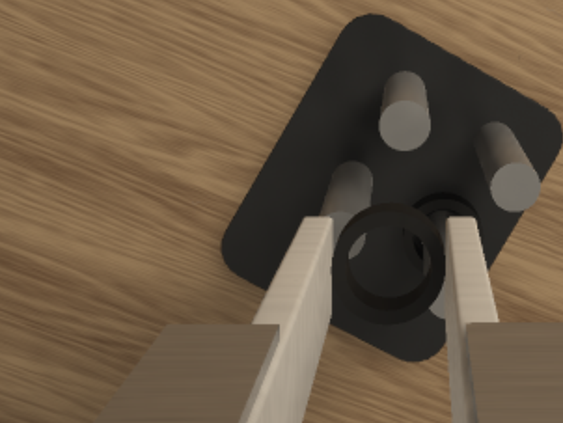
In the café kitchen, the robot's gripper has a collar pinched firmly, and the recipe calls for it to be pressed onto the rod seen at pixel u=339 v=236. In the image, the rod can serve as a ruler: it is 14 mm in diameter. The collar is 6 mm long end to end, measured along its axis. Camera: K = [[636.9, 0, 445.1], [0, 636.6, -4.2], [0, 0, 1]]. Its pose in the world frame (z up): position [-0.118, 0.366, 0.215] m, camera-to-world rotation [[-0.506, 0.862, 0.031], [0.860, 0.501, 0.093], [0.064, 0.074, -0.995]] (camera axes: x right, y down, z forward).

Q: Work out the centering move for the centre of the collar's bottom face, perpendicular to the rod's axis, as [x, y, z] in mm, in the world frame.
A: [9.9, -10.5, 0.0]
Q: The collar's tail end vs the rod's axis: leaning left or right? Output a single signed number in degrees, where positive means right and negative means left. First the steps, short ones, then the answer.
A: Leading end at [390, 256]
10 mm back along its center line: [387, 275]
If it were straight, that would be at [389, 277]
The difference has a component of 1.5 px left
At about 4.37 px/mm, that's 1.5 / 4.37 = 0.3 mm
Its tail end leans asin(0.3 / 10) = 2° that way, so its leading end points right
Final answer: -2
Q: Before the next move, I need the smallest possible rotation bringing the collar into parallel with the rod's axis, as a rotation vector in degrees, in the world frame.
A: [-3, 2, 0]
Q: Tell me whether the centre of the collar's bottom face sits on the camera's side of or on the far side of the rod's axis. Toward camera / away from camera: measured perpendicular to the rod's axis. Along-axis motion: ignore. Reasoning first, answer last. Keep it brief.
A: Leading end at [390, 256], rod at [339, 236]
Gap along the axis ≈ 18.9 mm
Pushed straight on, it lands at [391, 223]
Its miss has a component of 18.5 px towards the camera
Scale that way ≈ 3.56 px/mm
Offset = 18.5 / 3.56 = 5.2 mm
Final answer: camera's side
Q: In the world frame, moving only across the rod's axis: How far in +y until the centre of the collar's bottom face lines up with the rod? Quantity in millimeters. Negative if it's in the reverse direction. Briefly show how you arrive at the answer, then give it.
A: Move right ≈ -13.5 mm, along [-0.38, 0.93, 0.00]
Move away from the camera ≈ 5.2 mm, along [0.93, 0.38, 0.00]
y: -13.5 × 0.93 + 5.2 × 0.38 = -10.6 mm
Final answer: -10.6
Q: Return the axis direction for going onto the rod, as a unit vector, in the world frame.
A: [0.00, 0.00, -1.00]
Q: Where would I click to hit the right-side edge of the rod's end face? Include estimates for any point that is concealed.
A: [365, 239]
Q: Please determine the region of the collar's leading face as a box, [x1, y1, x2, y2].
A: [334, 202, 444, 311]
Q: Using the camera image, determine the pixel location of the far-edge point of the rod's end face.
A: [336, 260]
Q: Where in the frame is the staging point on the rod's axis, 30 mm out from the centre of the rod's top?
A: [326, 296]
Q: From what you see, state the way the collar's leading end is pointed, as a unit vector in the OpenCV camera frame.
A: [-0.04, -0.02, 1.00]
